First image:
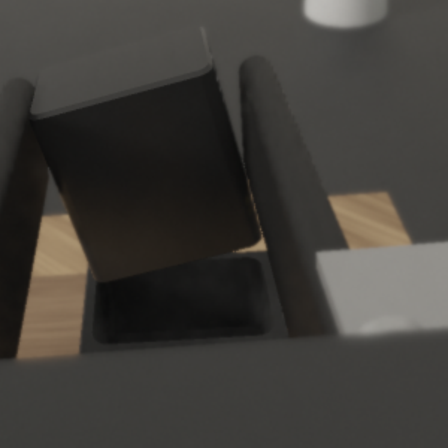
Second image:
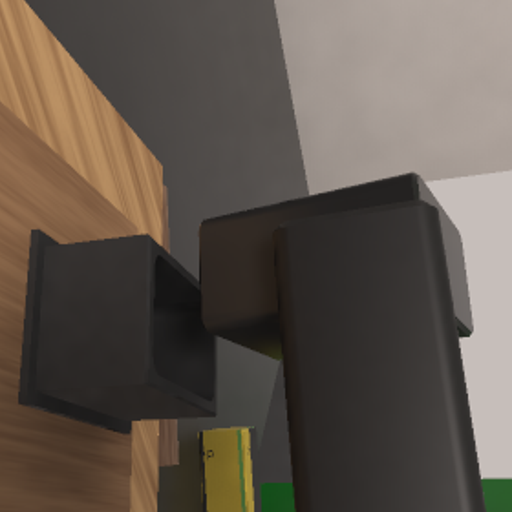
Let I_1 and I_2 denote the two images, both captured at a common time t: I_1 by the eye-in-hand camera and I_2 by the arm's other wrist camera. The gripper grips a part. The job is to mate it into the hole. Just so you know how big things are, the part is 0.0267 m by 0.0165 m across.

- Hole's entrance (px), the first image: (180, 298)
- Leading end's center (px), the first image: (175, 233)
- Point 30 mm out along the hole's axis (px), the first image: (165, 136)
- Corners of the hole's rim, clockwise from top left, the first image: (97, 266), (260, 256), (276, 334), (91, 345)
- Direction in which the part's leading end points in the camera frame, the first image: [0.30, 0.87, 0.39]
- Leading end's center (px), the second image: (241, 294)
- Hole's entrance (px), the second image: (187, 333)
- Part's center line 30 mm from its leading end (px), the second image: (442, 260)
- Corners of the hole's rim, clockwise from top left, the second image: (154, 250), (213, 303), (214, 403), (152, 372)
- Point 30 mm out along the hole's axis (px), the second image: (388, 316)
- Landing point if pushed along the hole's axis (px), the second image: (187, 300)
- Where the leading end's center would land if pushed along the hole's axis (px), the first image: (179, 275)

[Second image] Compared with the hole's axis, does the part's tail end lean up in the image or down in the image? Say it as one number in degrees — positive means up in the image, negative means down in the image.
4

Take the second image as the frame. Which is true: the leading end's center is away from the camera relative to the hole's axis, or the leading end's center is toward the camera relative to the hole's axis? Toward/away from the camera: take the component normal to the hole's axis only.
Away

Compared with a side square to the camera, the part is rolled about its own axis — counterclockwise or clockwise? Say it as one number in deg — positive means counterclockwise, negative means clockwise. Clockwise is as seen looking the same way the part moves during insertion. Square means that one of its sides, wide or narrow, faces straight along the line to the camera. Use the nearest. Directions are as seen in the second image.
-18

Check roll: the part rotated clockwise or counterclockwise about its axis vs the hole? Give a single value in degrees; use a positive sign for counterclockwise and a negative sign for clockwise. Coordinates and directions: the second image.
1

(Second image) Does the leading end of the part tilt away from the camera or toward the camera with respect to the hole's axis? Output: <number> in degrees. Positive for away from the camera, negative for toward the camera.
11

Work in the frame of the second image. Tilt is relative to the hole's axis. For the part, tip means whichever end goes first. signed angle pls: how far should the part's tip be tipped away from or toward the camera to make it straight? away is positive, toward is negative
-11°

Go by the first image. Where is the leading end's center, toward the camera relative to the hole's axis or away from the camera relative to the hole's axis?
Away

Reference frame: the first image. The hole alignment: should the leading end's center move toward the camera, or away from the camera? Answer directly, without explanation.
Toward
